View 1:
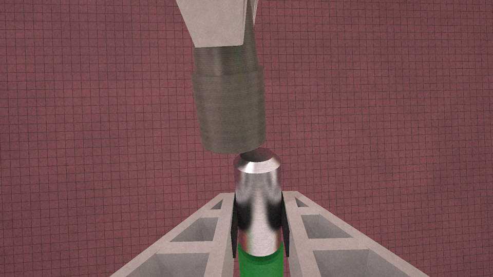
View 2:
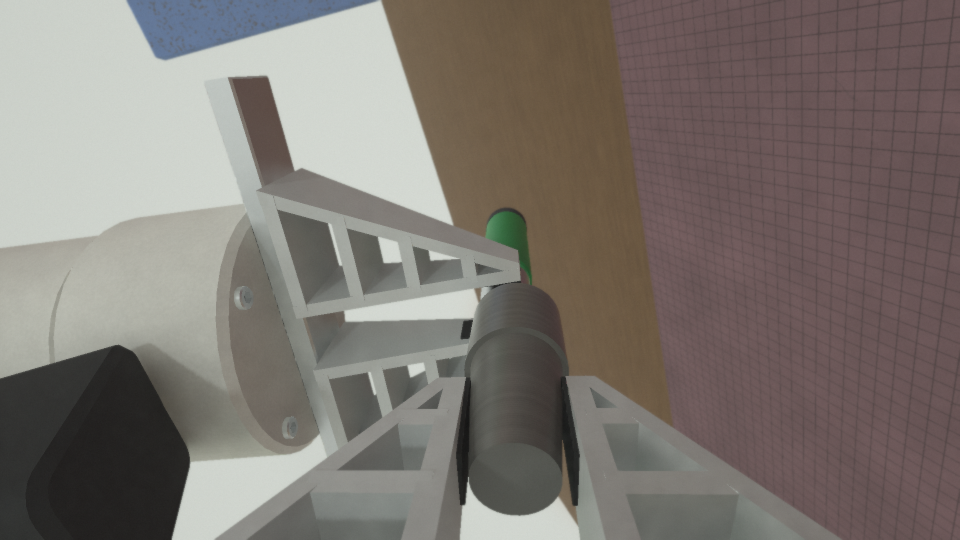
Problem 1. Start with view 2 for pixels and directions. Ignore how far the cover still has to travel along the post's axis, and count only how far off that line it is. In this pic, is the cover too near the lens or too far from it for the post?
Too near

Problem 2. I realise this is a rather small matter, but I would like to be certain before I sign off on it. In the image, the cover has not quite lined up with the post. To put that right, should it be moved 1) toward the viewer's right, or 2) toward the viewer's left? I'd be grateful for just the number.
2

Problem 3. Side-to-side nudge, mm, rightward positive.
-2.4 mm

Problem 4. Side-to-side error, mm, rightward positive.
2.4 mm
